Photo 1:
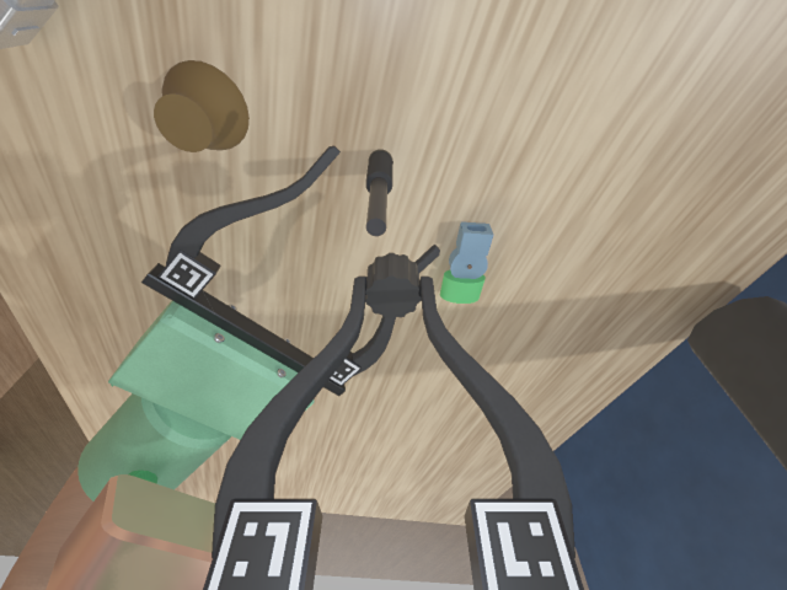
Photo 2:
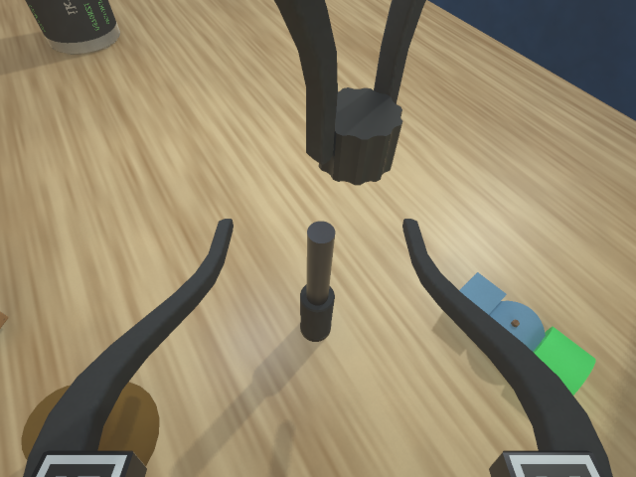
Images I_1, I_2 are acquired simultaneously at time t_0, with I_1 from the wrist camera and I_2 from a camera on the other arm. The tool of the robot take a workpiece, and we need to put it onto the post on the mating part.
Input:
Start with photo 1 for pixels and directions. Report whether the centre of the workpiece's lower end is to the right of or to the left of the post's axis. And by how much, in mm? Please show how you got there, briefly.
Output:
Leading end at (392, 274), post at (376, 227)
Gap along the axis ≈ 28.1 mm
Pushed straight on, it lands at (393, 234)
Its miss has a component of 17.1 px to the right
Scale that way ≈ 2.32 px/mm
Offset = 17.1 / 2.32 = 7.4 mm
Answer: Right, 7.4 mm
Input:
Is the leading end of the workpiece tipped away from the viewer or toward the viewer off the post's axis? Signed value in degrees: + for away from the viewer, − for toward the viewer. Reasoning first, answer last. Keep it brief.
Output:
If it were straight, the workpiece would be seen about 38° from end-on
It's seen about 38° from end-on
Its rear end leans 38 - 38 = 0°
Answer: 0
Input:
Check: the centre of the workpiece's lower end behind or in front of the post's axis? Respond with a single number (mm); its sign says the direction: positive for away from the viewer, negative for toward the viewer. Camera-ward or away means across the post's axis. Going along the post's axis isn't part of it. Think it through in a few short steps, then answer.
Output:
Photo 1: leading end at (392, 274), post at (376, 227)
Photo 2: leading end at (354, 157), post at (321, 232)
Let g be the gap along the axis, d the offset away from photo 1's camera, and s the offset to the right in photo 1
s ≈ 7.4 mm
In photo 1 it looks 16.6 mm out along the axis: 0.51 g + 0.86 d - 0.04 s = 16.6
In photo 2 it looks 19.6 mm out along the axis: 0.6 g - 0.55 d + 0.58 s = 19.6
Solving: g = 28.2 mm, d = 2.9 mm
Answer: 2.9
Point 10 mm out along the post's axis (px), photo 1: (375, 240)
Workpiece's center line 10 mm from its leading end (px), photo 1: (393, 291)
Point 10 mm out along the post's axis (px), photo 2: (322, 211)
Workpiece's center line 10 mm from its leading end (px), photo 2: (358, 125)
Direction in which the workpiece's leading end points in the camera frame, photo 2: [-0.03, 0.59, 0.80]
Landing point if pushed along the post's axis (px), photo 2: (344, 225)
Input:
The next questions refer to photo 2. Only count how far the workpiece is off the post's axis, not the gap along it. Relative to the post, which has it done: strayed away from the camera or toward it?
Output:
away
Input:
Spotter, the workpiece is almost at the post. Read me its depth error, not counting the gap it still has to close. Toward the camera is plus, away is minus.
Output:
-3.6 mm
